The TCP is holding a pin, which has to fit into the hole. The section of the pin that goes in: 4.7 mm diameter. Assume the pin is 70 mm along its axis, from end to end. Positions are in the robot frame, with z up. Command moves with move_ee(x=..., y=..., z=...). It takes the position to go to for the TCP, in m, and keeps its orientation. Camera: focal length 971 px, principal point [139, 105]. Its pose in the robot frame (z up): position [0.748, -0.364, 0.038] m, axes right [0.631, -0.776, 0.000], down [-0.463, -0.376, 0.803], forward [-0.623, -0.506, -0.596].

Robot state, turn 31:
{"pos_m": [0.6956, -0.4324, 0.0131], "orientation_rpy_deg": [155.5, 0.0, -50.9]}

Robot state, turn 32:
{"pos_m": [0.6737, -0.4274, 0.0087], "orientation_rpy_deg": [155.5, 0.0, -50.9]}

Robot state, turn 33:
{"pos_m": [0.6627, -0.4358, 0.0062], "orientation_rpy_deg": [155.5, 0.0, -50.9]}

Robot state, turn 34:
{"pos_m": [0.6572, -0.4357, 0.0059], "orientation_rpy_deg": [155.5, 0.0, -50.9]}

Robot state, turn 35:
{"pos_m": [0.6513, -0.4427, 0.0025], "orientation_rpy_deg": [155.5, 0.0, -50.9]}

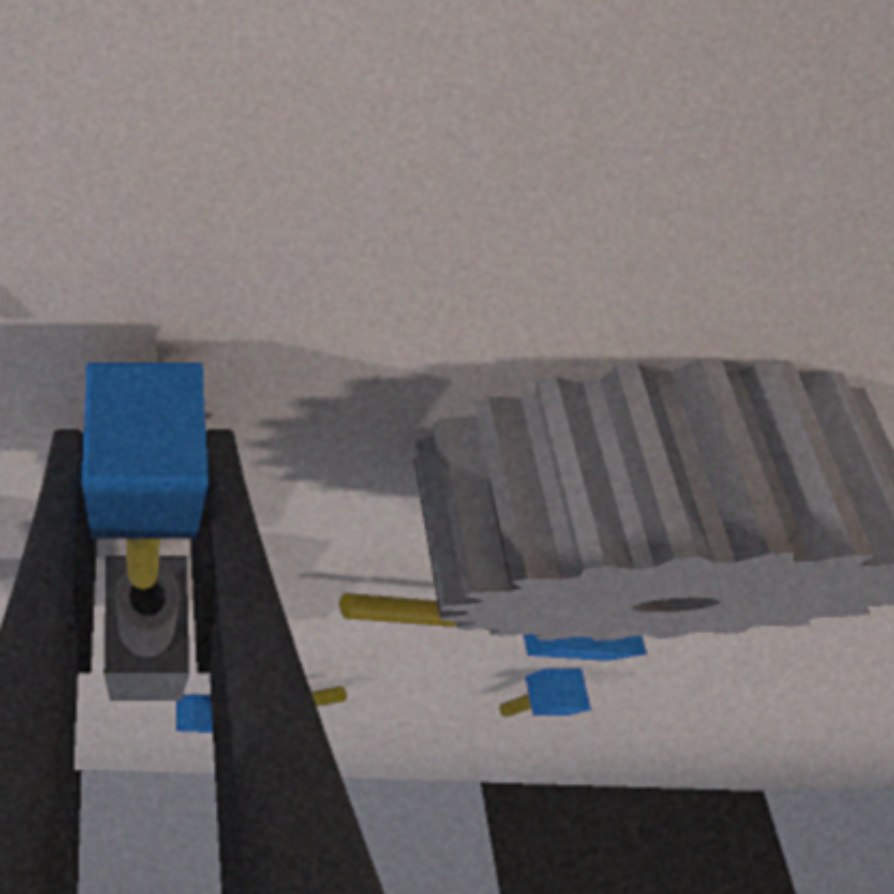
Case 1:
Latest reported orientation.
[155.5, 0.0, -50.9]
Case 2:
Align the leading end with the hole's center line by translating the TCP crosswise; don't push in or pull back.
move_ee(x=0.6518, y=-0.4433, z=0.0047)
